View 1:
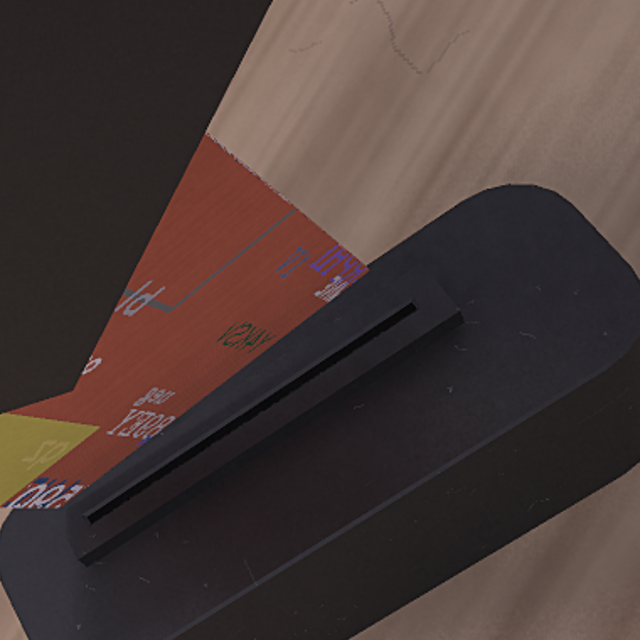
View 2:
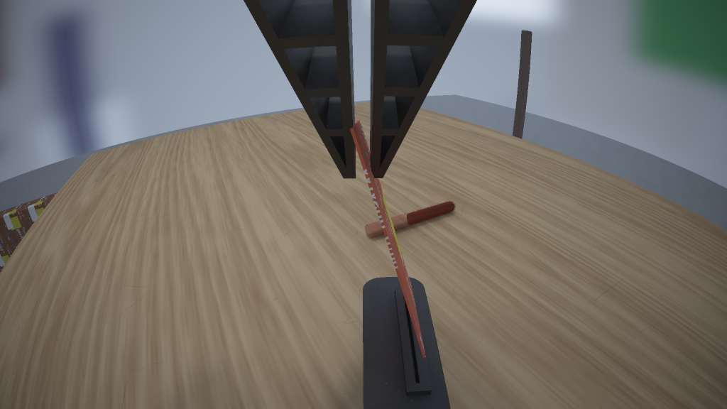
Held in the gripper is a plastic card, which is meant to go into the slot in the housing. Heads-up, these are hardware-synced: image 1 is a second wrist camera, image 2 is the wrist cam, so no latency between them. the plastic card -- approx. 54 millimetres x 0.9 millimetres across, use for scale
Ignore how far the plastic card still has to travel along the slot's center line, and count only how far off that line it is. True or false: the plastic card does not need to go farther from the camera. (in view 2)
True
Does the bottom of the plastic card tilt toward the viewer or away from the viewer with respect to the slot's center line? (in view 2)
Toward
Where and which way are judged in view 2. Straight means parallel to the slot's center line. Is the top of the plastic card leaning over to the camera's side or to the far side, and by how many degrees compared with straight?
To the far side, 6 degrees.
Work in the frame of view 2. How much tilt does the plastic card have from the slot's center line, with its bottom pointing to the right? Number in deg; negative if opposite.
19
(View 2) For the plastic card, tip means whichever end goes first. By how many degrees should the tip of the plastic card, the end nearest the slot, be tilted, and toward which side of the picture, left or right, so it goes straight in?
19° to the left
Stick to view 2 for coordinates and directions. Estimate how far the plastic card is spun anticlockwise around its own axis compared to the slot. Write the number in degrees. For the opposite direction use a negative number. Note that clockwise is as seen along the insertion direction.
0
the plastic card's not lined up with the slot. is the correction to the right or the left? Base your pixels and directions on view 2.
to the left
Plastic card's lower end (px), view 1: [204, 393]
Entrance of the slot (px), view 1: [244, 415]
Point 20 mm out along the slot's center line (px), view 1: [200, 354]
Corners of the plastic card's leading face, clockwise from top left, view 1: [64, 497], [356, 272], [360, 277], [68, 502]
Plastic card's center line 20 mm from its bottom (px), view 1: [156, 381]
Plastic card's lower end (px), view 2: [416, 316]
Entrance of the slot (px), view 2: [410, 332]
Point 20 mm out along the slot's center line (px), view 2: [414, 300]
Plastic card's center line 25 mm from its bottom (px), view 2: [402, 270]
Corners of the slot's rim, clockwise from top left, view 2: [403, 293], [406, 293], [419, 380], [416, 380]
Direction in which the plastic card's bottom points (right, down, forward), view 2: [0.30, 0.91, 0.28]
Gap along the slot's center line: 7 mm
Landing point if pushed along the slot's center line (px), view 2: [415, 327]
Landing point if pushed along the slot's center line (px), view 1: [221, 414]
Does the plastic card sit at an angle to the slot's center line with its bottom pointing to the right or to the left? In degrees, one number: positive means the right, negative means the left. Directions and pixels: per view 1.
2
